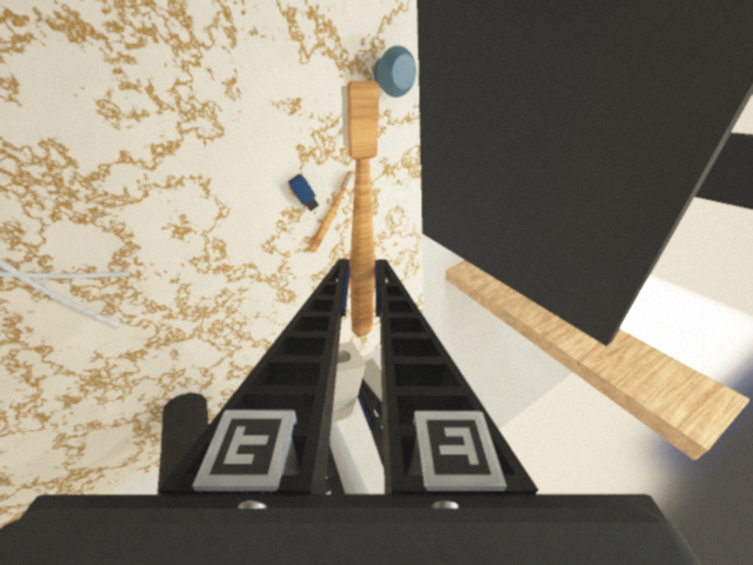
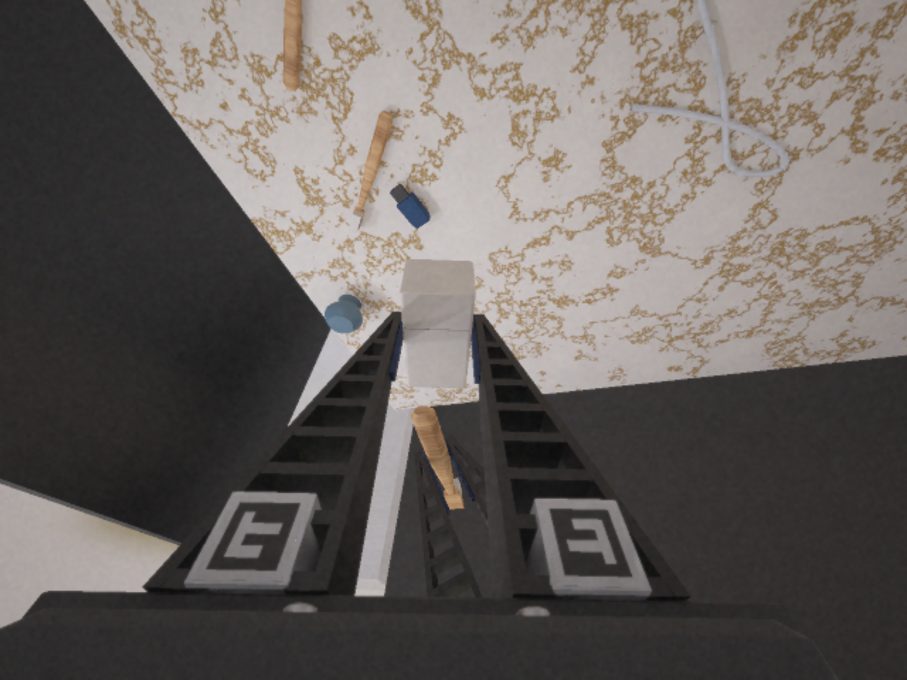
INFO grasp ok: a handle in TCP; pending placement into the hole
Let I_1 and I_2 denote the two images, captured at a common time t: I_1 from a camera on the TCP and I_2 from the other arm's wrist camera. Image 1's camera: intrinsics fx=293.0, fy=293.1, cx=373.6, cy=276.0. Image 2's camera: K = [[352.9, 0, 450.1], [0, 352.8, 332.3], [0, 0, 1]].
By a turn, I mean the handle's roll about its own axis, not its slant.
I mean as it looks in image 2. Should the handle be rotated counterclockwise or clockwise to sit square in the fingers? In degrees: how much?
counterclockwise, 23.9 degrees
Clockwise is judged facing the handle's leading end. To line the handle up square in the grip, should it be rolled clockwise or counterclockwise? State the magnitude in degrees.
counterclockwise, 23.9 degrees
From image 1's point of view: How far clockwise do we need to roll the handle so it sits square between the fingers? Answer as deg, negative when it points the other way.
23.9
